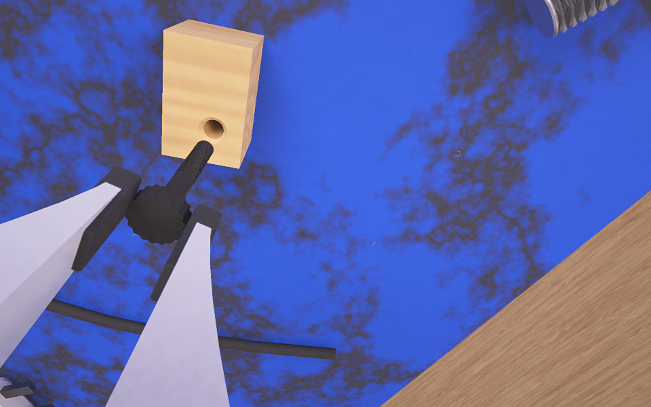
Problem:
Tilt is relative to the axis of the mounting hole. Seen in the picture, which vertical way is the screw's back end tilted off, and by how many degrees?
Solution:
Down, 3°
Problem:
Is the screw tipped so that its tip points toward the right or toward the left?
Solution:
Its tip points toward the right.
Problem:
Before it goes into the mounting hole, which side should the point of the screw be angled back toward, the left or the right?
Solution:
It should be angled back toward the left.
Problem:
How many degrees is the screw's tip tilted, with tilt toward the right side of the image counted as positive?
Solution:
3°
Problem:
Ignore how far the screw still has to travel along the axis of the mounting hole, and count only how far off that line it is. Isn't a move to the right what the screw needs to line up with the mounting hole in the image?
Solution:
No
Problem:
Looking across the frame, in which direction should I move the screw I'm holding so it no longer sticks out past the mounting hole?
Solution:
To the left.
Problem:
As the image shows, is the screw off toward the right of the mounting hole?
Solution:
Yes
